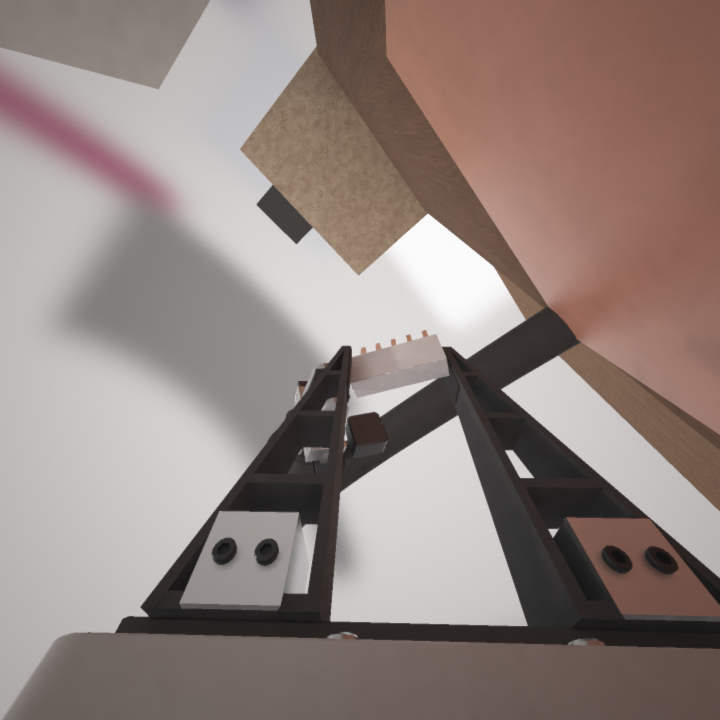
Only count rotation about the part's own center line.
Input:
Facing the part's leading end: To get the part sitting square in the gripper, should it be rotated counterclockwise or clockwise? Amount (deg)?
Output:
18.3° counterclockwise

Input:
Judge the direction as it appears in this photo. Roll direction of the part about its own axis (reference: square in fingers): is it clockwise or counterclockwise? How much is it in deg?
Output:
18.3° counterclockwise
